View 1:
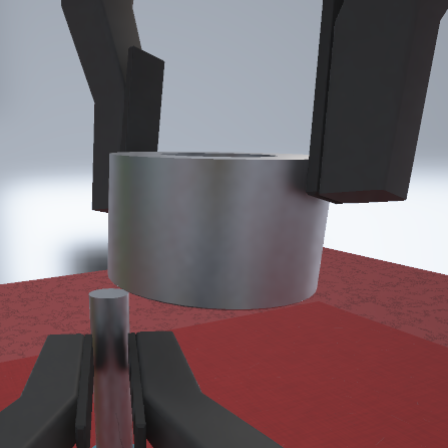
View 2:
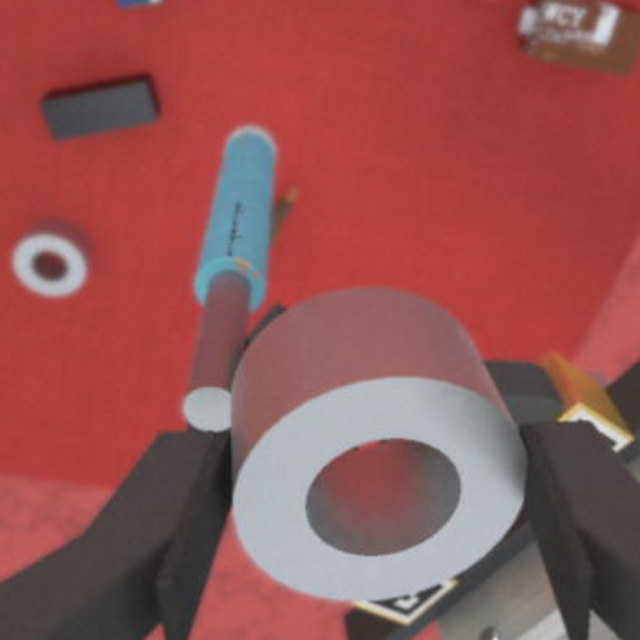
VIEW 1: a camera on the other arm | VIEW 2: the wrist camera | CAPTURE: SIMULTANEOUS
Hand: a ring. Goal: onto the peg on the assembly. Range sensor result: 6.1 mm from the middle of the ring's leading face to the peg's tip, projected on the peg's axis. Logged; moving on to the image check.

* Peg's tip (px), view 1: (108, 293)
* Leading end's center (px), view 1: (207, 276)
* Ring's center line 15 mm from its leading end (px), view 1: (213, 194)
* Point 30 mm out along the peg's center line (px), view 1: (103, 151)
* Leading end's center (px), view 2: (358, 397)
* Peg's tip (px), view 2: (211, 409)
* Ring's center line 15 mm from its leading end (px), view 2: (375, 464)
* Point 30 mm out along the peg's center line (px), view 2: (189, 555)
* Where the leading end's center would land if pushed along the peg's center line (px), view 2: (356, 374)
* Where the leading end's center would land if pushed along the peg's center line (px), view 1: (207, 308)
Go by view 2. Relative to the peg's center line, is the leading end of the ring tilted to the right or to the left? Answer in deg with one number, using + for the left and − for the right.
+4.7
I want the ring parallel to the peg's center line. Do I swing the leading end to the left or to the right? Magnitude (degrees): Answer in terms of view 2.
4.7° right
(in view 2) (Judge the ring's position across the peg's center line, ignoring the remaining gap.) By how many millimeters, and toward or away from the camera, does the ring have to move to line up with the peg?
7 mm away from the camera.
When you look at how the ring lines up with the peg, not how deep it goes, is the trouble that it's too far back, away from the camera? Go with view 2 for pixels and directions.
No
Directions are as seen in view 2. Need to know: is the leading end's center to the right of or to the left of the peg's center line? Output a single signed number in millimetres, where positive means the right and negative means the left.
+22
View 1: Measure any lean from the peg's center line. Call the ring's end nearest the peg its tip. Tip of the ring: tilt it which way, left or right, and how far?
3.3° to the right
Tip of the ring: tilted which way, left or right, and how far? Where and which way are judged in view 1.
3.3° to the left
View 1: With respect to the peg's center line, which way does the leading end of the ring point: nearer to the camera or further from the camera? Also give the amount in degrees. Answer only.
3.4° further
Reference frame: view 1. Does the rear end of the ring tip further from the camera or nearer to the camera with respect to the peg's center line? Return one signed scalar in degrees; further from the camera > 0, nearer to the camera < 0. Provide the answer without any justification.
-3.4
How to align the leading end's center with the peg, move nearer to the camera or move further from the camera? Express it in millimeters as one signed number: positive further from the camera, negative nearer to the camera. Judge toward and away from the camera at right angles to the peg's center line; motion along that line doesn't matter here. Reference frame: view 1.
+12
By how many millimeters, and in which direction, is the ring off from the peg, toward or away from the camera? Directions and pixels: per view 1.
12 mm toward the camera
